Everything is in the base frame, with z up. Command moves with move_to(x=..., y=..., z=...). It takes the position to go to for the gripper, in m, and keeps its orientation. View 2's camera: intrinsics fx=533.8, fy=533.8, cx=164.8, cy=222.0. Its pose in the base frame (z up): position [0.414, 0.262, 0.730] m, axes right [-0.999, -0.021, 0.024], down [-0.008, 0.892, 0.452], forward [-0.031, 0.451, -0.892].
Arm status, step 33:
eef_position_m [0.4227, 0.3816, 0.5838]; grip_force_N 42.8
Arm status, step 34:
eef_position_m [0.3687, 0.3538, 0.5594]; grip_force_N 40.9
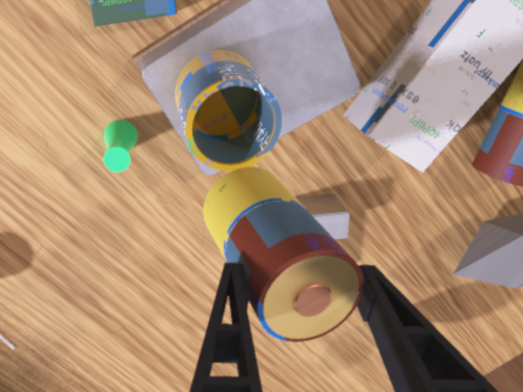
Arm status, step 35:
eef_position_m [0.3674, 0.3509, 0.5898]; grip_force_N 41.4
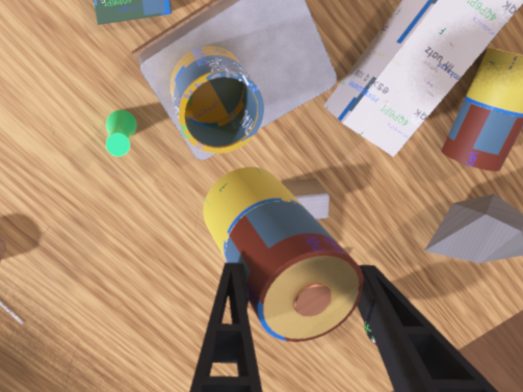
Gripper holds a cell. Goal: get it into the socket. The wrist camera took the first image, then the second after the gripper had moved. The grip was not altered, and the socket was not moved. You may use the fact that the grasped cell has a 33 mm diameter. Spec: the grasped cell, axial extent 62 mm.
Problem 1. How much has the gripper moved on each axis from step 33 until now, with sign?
[-0.0553, -0.0307, 0.0060]
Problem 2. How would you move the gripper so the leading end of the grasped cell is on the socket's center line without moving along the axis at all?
move_to(x=0.3682, y=0.3342, z=0.5914)
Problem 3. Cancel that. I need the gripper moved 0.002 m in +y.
move_to(x=0.3674, y=0.3529, z=0.5898)
